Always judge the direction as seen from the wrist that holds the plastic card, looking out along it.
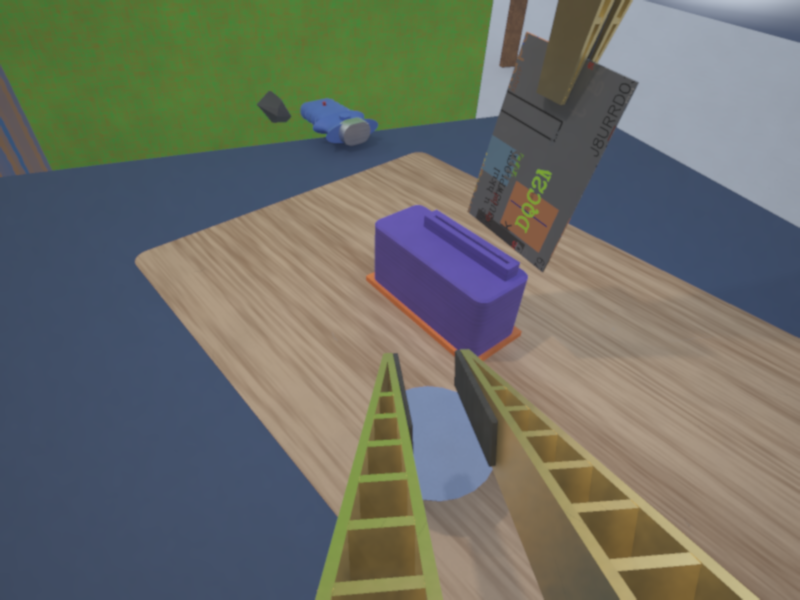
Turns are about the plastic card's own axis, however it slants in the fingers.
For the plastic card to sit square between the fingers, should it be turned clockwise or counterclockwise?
Counterclockwise

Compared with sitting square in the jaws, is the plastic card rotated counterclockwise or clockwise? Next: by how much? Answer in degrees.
Clockwise, 4 deg
